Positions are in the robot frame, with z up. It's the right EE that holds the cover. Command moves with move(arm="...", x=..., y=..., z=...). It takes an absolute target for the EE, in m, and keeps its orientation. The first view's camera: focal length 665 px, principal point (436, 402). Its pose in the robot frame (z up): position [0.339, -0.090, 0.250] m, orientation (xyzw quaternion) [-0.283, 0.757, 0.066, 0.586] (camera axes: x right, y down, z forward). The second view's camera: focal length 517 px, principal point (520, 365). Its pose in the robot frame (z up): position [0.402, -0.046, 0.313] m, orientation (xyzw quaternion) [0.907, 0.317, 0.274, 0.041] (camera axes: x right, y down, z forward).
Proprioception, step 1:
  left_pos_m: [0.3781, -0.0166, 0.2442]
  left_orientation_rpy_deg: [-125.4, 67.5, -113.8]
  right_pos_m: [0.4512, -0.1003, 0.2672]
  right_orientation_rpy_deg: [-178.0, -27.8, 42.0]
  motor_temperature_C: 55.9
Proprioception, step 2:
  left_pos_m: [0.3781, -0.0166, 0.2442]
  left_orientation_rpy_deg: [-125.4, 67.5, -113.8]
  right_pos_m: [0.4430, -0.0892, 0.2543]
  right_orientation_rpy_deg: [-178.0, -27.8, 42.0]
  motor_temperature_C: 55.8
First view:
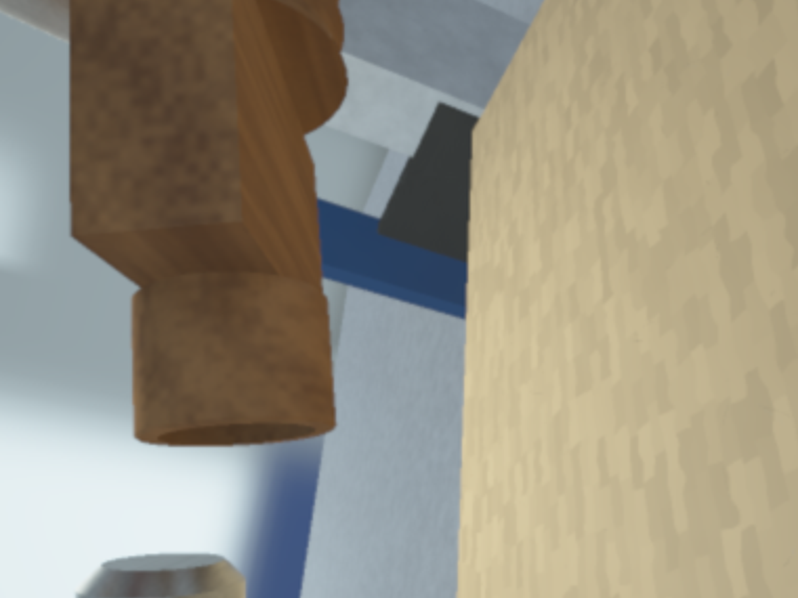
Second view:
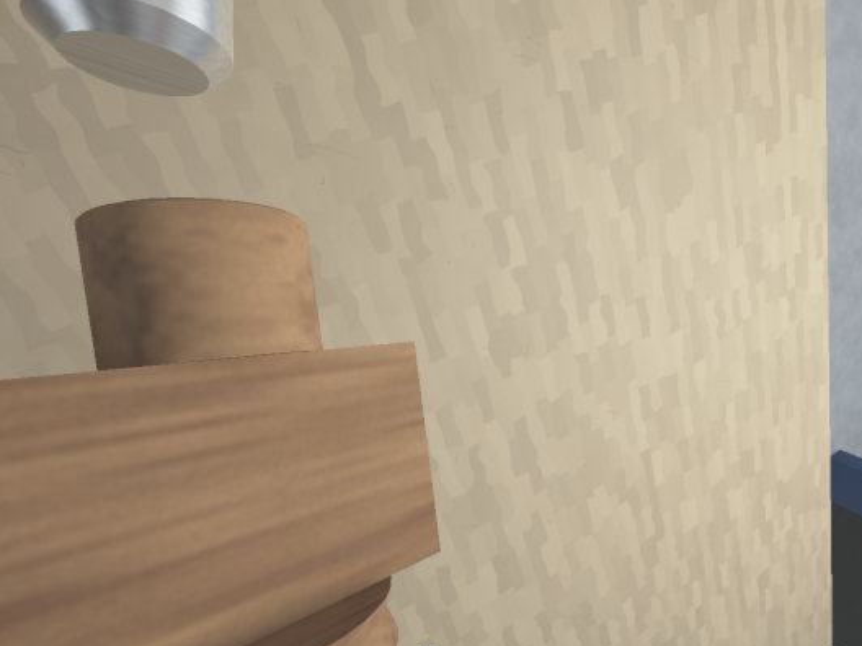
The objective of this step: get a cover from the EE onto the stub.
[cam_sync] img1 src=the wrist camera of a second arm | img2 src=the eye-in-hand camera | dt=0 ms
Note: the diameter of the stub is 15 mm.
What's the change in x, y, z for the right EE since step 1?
[-0.0082, 0.0111, -0.0129]
